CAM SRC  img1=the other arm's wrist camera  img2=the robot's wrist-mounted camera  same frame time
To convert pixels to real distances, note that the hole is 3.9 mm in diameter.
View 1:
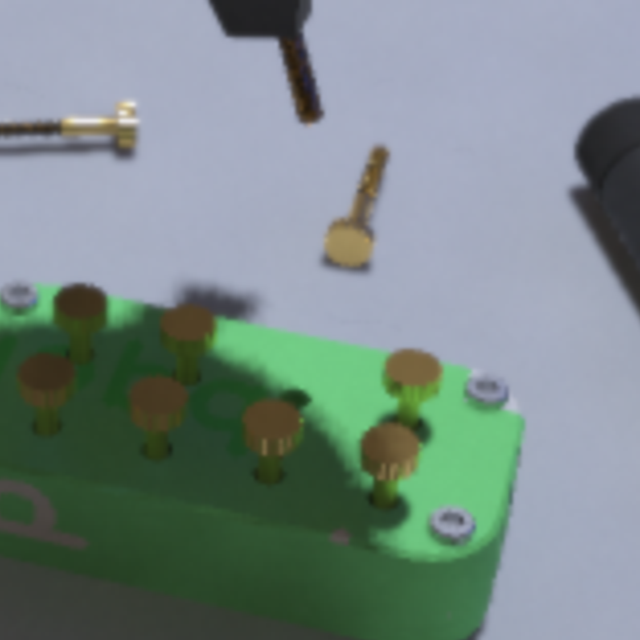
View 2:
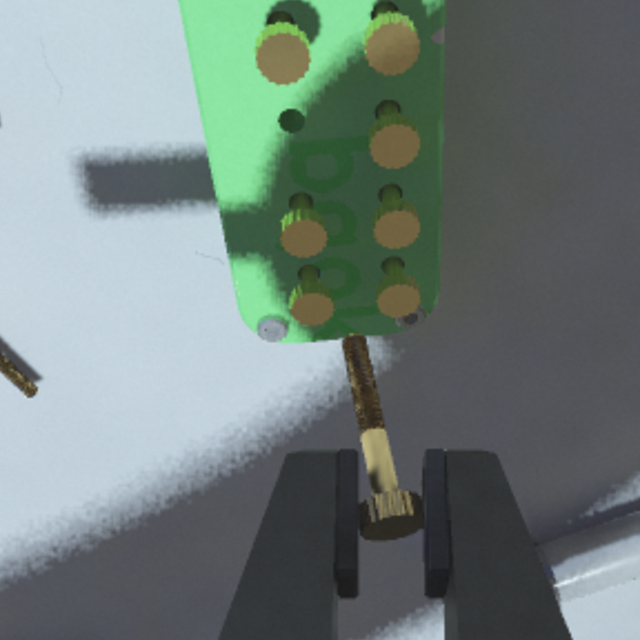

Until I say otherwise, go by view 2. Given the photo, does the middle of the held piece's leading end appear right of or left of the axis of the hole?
right
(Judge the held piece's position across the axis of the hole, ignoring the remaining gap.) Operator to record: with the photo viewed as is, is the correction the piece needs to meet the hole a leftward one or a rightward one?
Leftward
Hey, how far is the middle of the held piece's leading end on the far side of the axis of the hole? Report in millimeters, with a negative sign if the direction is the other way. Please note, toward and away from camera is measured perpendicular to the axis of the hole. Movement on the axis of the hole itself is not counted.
0.0
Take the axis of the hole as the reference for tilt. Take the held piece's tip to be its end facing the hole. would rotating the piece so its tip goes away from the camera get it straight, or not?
yes
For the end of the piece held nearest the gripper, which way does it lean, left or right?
right
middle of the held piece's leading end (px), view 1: (310, 116)
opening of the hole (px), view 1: (295, 398)
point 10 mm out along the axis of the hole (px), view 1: (300, 339)
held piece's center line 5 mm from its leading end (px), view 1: (301, 81)
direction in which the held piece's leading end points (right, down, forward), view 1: [0.27, 0.74, 0.61]
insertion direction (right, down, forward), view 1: [0.02, 0.77, 0.64]
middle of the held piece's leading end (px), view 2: (353, 340)
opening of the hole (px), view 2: (291, 120)
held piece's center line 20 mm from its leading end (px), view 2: (386, 496)
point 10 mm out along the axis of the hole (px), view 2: (294, 160)
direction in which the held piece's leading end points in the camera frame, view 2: [-0.18, -0.89, 0.41]
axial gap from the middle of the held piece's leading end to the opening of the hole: 47.3 mm
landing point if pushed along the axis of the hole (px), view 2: (326, 117)
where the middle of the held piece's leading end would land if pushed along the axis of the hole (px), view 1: (286, 425)
